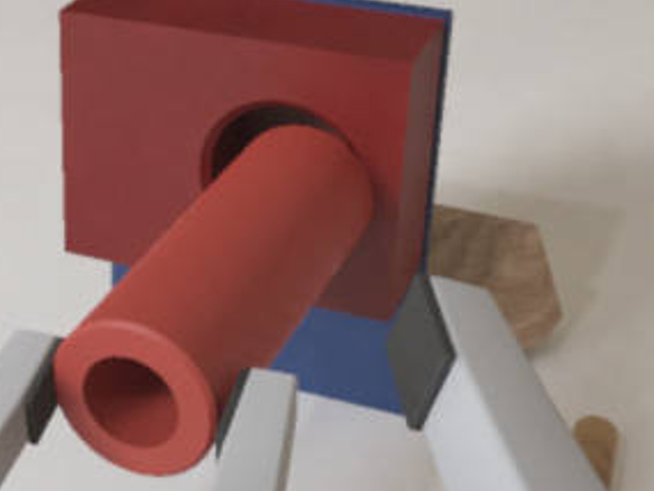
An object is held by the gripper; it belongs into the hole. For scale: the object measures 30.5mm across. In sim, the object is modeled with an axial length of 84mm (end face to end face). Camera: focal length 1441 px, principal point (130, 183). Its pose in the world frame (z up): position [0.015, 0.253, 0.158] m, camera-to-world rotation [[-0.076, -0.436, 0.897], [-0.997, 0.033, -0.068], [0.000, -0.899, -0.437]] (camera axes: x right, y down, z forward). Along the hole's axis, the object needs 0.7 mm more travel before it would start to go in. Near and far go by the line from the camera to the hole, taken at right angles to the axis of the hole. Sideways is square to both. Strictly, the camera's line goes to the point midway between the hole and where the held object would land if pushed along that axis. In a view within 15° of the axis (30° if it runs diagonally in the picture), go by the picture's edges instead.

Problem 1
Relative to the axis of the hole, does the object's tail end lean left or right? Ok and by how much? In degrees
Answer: Left, 1°
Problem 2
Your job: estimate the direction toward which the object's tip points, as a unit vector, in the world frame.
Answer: [0.86, -0.50, 0.02]
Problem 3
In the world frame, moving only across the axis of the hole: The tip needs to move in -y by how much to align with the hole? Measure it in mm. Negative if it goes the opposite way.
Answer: -4.7
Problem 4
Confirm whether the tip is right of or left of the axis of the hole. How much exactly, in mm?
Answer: Right, 4.9 mm
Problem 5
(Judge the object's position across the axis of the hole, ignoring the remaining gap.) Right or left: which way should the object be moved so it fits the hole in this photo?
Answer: left
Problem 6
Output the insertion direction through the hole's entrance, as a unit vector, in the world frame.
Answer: [0.88, -0.48, 0.00]
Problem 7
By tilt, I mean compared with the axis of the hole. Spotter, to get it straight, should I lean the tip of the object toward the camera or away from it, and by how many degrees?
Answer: Away from the camera, 2°
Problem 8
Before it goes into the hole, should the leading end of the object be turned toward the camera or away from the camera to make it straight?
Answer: away
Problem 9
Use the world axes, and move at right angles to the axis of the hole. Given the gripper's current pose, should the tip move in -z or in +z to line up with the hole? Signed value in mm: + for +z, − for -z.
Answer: 0.7
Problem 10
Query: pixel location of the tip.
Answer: (303, 191)
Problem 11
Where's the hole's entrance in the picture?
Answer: (281, 182)
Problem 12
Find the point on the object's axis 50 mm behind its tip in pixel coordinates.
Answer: (211, 304)
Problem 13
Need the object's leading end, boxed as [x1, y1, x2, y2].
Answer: [237, 125, 372, 255]
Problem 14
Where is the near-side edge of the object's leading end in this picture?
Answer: (342, 142)
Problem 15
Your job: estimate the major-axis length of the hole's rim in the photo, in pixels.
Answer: 158 px
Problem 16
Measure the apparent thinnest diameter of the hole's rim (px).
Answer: 135 px
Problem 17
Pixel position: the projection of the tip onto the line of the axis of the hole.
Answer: (280, 184)
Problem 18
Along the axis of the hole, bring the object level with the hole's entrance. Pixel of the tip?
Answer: (304, 190)
